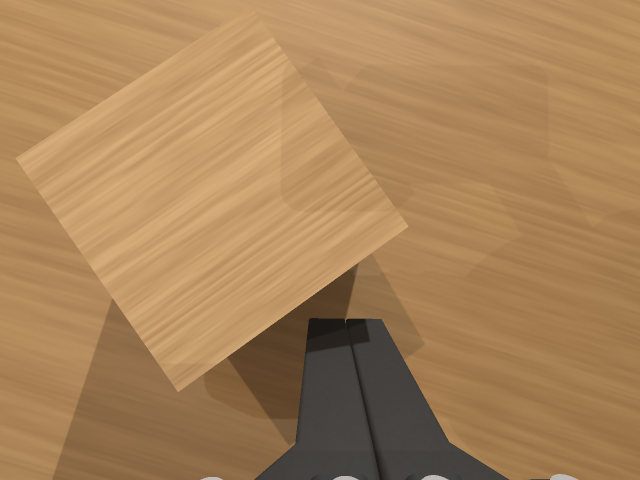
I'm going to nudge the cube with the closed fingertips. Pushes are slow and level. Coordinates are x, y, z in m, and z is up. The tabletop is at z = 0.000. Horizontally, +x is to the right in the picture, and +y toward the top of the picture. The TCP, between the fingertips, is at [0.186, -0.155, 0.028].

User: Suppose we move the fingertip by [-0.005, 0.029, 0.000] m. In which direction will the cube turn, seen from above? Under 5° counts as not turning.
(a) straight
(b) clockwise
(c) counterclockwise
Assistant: c

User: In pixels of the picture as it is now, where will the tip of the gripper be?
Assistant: [322, 245]

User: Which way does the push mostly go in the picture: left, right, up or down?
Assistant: up

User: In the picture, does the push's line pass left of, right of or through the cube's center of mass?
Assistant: Right of it

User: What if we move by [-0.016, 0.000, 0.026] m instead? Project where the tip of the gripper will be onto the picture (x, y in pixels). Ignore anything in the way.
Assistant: [272, 405]
